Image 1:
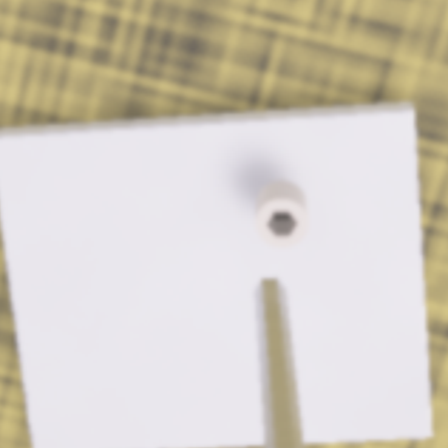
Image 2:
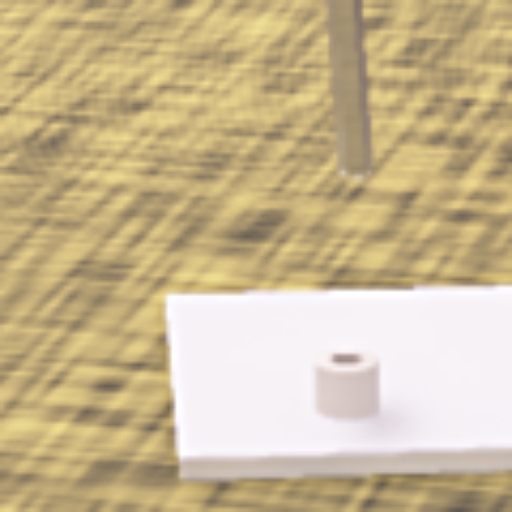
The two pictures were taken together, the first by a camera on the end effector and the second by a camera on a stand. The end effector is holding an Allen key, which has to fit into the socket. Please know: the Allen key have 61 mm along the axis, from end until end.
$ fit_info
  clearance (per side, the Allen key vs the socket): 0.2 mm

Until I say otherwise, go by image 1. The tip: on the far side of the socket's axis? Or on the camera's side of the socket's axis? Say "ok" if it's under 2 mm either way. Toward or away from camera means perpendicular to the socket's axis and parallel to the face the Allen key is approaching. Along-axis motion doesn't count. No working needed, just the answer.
Camera's side

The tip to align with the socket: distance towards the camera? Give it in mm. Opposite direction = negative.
-2.7

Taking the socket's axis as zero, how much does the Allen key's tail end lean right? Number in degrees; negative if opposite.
3

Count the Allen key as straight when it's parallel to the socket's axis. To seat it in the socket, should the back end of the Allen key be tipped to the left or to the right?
left

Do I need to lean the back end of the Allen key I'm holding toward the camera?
No.

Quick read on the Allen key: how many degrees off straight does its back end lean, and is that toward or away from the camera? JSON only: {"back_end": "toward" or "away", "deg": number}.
{"back_end": "toward", "deg": 2}
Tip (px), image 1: x=270, y=289
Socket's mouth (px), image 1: x=282, y=224
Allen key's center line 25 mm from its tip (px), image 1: x=282, y=421
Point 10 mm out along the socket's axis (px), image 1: x=282, y=264
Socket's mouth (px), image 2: x=345, y=359
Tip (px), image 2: x=355, y=172
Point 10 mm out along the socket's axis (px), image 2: x=343, y=263
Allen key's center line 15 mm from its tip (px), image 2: x=345, y=21
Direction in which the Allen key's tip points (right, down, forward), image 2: [0.02, 0.84, 0.54]
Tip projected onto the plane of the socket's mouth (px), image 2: x=359, y=368
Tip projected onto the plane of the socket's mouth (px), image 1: x=270, y=203
